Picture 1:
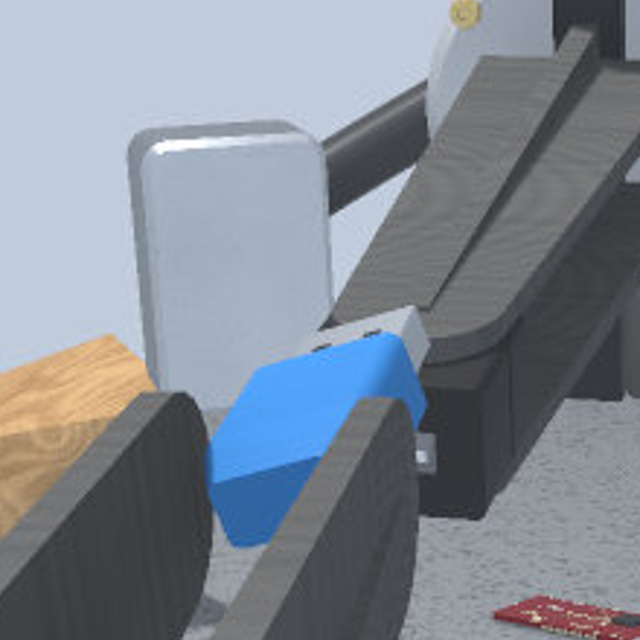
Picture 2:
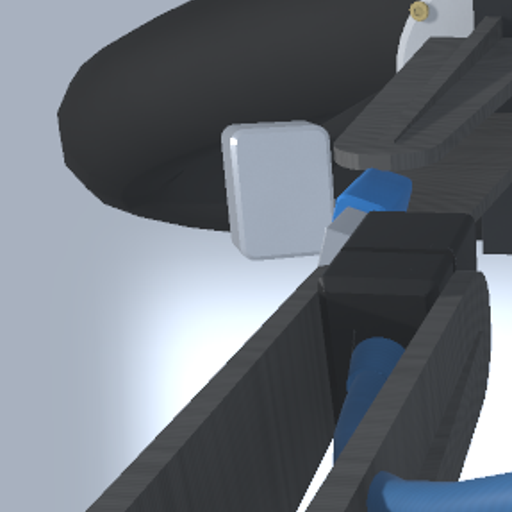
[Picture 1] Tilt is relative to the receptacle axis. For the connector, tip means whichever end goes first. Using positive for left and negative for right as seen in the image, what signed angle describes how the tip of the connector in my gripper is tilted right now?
4°
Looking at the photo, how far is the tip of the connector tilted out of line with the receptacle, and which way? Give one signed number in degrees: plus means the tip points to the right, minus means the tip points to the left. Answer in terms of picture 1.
-4°
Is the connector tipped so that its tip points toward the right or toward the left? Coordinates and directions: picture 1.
Its tip points toward the left.
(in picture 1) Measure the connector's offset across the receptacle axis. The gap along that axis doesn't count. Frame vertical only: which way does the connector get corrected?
Toward the bottom
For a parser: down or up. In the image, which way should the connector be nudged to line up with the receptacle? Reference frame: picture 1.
down
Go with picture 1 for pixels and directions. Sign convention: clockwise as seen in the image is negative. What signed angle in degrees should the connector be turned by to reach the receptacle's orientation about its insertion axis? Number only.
-17
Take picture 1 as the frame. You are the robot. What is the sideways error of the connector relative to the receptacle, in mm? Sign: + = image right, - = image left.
+3.4 mm
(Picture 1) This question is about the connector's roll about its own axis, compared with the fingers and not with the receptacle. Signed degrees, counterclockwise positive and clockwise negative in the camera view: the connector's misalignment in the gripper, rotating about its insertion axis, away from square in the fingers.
17°
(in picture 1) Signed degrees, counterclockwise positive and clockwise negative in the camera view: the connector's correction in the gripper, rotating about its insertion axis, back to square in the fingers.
-17°
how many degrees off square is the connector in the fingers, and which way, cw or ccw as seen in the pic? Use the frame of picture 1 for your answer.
17° ccw
